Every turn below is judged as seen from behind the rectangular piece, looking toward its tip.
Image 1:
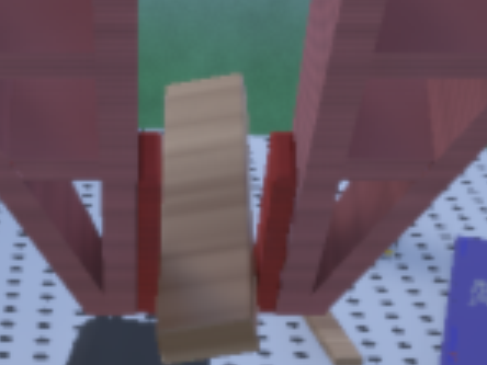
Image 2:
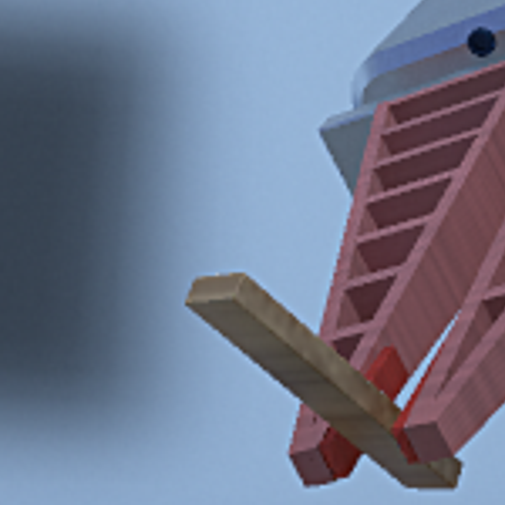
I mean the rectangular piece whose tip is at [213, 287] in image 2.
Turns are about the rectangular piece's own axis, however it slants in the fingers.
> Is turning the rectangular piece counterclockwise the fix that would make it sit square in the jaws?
No

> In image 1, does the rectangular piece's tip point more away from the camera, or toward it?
Away

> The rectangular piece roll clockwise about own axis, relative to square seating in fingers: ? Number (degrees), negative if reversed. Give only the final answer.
-12
